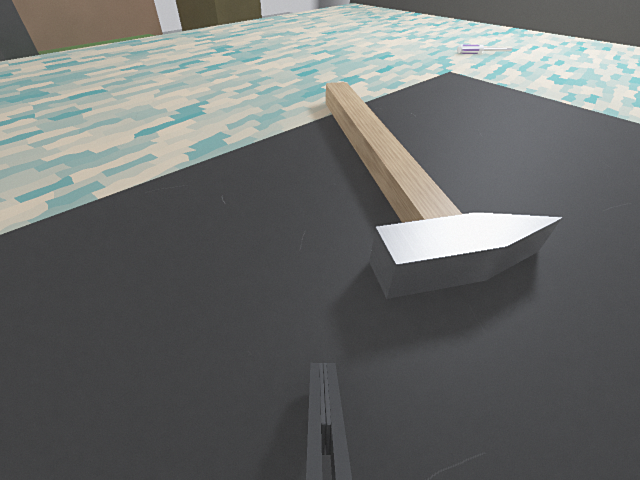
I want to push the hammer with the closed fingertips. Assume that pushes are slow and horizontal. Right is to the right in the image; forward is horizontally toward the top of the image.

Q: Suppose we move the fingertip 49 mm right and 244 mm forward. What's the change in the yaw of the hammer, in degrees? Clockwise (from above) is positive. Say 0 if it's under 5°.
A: 10
